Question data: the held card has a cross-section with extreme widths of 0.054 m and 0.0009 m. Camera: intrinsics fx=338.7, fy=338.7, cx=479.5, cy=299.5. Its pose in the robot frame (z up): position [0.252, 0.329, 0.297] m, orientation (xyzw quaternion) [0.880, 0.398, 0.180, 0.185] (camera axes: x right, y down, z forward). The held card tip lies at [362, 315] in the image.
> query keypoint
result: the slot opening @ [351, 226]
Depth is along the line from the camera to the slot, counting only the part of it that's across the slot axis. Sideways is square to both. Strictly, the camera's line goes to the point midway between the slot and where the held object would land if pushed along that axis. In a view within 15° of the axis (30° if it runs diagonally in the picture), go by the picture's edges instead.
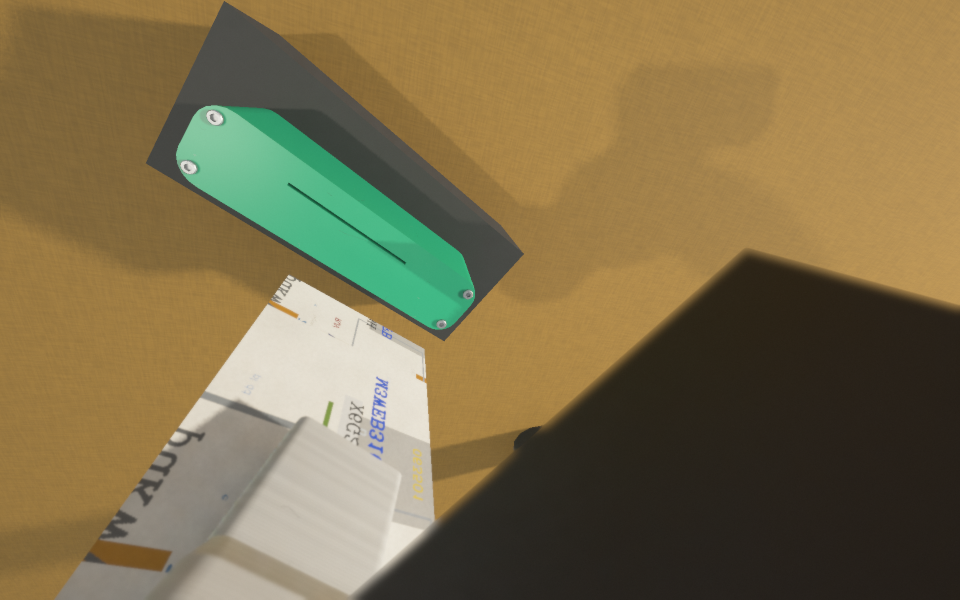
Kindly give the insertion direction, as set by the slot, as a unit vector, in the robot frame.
[0.00, 0.00, -1.00]
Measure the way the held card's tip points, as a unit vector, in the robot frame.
[-0.02, 0.01, -1.00]
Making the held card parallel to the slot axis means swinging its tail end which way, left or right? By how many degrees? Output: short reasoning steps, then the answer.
Tip at [362, 315]
50 mm back along its center line: [337, 428]
If it were straight, that would be at [334, 426]
The difference has a component of 3.8 px right
At about 4.5 px/mm, that's 3.8 / 4.5 = 0.8 mm
Its tail end leans asin(0.8 / 50) = 1° that way, so its tip points left
Answer: left, 1°
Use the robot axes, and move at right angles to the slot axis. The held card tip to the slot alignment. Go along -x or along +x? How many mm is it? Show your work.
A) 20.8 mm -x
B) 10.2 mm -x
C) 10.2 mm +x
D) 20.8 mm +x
Move right ≈ -15.2 mm, along [0.91, 0.40, 0.00]
Move to the far side ≈ -17.3 mm, along [0.40, -0.91, 0.00]
x: -15.2 × 0.91 + -17.3 × 0.4 = -20.8 mm
Answer: A
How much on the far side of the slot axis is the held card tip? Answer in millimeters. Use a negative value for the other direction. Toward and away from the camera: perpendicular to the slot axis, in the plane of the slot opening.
17.3
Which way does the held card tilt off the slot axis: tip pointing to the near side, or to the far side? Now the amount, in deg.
near side, 1°
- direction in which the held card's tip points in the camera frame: [-0.18, -0.49, 0.86]
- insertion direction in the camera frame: [-0.17, -0.47, 0.87]
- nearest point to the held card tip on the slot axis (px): [333, 258]
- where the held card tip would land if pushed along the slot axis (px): [373, 274]
